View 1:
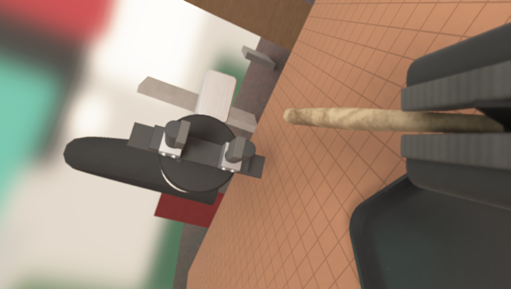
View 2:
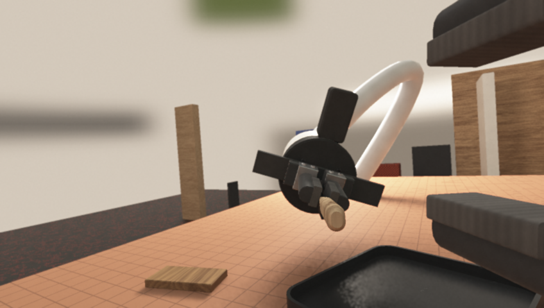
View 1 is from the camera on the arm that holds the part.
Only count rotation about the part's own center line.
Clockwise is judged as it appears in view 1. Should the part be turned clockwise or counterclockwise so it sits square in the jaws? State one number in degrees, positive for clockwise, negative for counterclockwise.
-19.1
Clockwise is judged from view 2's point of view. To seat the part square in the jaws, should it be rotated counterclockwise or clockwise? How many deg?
clockwise, 19.1°
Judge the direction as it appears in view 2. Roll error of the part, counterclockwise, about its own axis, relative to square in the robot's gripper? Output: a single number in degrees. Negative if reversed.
19.1
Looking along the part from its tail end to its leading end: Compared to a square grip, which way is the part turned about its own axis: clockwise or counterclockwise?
clockwise
